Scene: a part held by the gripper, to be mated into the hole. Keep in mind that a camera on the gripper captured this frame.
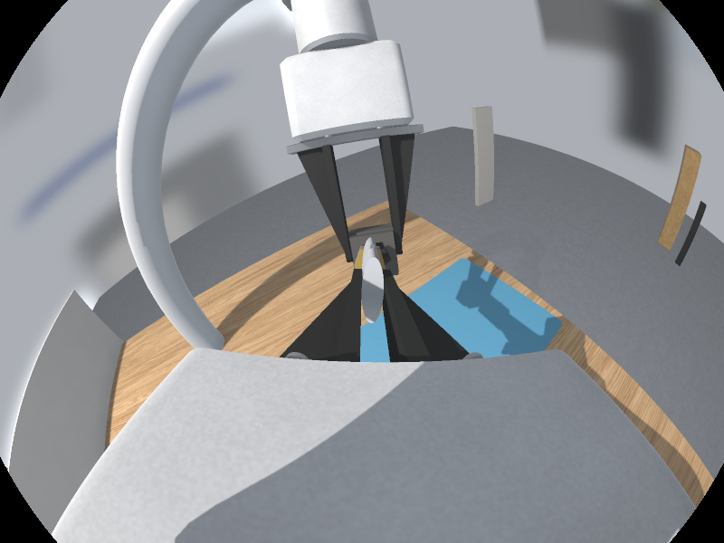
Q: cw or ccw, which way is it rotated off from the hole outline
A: cw

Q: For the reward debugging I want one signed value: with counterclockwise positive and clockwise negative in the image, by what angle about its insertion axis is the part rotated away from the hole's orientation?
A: -11°

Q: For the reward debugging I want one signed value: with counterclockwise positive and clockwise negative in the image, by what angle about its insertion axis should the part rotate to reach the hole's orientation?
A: 11°

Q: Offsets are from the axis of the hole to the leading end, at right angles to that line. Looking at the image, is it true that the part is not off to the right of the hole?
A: Yes

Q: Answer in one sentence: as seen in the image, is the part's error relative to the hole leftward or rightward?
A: Its error is leftward.

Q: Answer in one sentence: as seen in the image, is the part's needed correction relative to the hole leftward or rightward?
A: Its needed correction is rightward.
